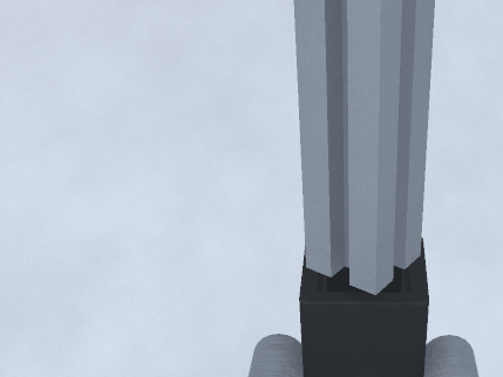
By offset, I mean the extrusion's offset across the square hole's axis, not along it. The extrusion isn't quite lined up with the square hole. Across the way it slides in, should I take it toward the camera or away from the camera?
away
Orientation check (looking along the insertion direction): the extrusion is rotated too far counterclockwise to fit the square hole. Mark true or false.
False
